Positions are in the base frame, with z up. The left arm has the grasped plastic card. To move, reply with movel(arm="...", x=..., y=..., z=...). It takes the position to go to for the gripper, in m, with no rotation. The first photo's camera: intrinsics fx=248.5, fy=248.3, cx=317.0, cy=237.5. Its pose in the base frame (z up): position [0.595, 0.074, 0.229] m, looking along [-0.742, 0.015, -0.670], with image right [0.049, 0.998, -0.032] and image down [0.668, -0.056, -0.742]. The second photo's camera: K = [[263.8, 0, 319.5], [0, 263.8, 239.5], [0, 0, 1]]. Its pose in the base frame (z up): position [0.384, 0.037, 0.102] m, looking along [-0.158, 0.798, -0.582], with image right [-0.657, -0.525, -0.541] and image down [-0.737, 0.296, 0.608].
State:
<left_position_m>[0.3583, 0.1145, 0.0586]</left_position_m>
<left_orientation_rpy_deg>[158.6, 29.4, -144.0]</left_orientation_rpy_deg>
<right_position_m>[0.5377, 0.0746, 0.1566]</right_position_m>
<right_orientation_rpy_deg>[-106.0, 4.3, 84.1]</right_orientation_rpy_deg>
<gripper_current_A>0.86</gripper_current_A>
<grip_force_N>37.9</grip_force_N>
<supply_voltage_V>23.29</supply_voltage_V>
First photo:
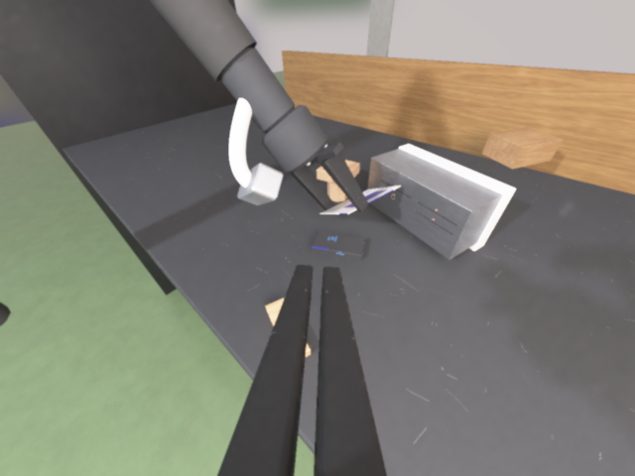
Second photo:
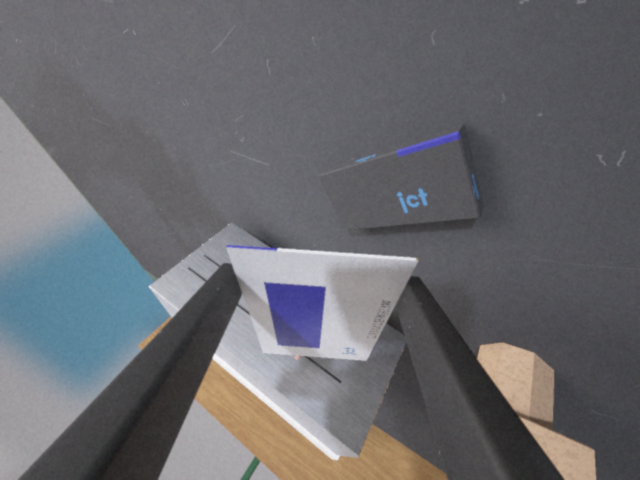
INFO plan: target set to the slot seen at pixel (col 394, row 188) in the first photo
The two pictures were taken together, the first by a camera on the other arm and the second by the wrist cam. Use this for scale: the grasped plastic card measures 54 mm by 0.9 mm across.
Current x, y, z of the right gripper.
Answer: [0.5377, 0.0746, 0.1566]
